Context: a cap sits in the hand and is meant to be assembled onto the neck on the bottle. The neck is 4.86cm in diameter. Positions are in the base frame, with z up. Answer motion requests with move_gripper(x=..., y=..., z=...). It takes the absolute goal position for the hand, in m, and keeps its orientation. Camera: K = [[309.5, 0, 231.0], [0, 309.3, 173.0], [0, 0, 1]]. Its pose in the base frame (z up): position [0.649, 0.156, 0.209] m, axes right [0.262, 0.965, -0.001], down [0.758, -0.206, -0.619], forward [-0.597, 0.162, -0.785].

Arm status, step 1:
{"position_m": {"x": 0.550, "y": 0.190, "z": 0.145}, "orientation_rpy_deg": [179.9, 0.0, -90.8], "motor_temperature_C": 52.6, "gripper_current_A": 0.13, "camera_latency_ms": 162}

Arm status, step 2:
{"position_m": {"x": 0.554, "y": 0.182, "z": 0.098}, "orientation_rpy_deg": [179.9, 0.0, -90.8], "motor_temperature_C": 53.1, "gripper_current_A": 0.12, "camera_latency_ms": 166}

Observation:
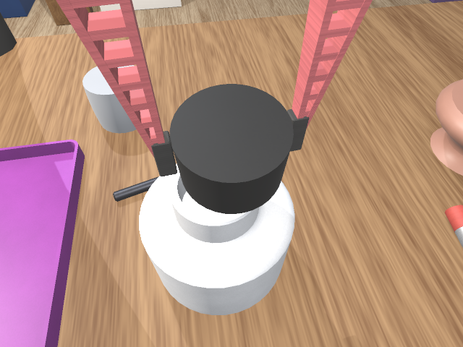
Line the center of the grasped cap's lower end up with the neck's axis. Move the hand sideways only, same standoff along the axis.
move_gripper(x=0.556, y=0.173, z=0.098)

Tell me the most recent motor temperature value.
53.1 C
